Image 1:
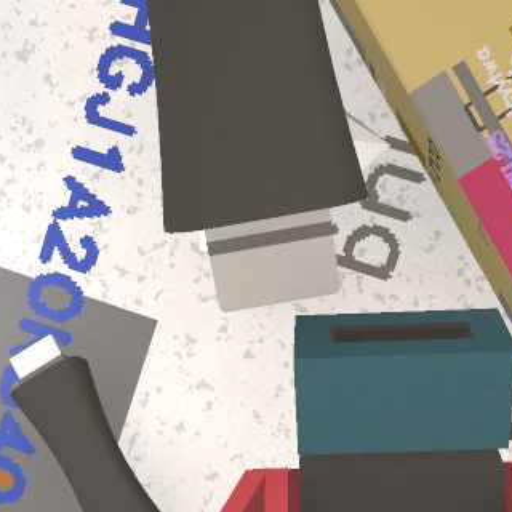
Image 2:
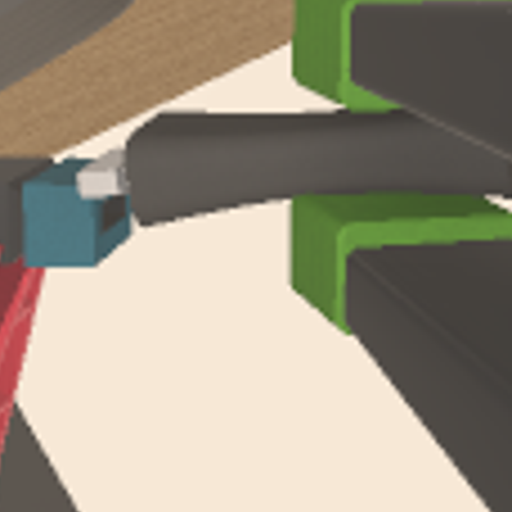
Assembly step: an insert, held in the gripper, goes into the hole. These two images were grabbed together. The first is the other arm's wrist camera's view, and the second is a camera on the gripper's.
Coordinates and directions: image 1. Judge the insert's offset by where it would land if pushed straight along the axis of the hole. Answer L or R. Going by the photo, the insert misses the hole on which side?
L
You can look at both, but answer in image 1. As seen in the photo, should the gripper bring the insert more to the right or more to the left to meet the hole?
It should bring it more to the right.
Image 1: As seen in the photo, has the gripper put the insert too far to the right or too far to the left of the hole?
It has put it too far to the left.
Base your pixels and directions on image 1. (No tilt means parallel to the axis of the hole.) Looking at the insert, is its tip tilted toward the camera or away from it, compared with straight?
toward
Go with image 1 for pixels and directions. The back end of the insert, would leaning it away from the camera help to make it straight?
No
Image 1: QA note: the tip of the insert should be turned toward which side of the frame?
Left
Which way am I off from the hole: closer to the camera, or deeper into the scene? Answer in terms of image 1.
Deeper into the scene.
